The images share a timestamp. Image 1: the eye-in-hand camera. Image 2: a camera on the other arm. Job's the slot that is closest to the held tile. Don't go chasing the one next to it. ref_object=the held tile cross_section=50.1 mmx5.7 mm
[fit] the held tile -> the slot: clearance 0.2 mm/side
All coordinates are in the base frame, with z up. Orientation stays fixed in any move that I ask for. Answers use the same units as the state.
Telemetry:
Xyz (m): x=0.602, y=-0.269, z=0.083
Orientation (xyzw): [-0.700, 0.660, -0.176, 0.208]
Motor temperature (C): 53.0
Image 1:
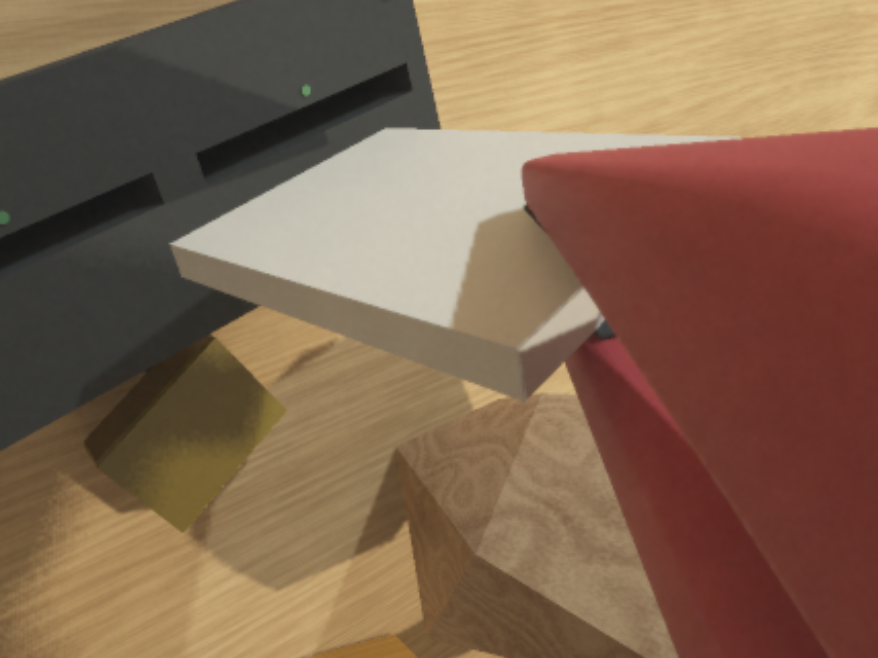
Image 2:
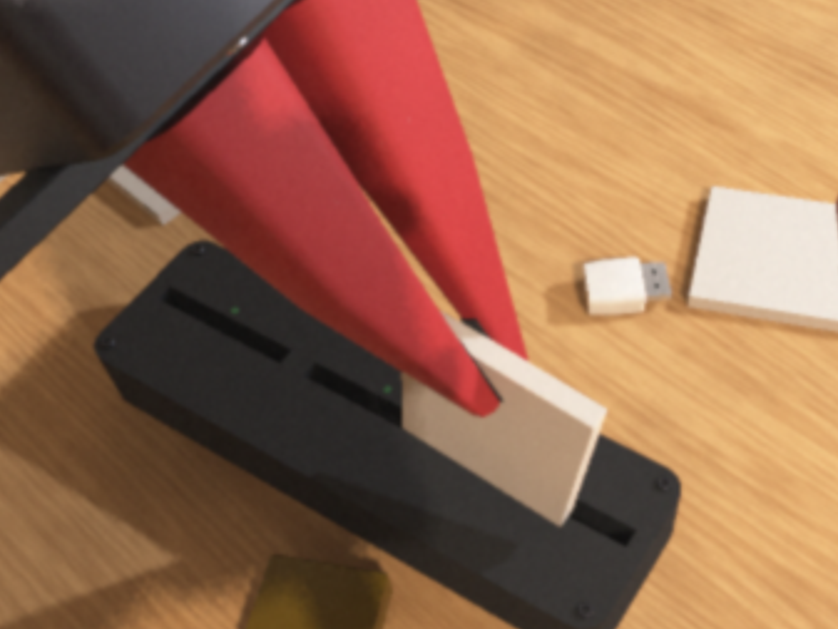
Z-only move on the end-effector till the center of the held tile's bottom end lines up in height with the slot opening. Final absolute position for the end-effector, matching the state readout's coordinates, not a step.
x=0.602, y=-0.269, z=0.070
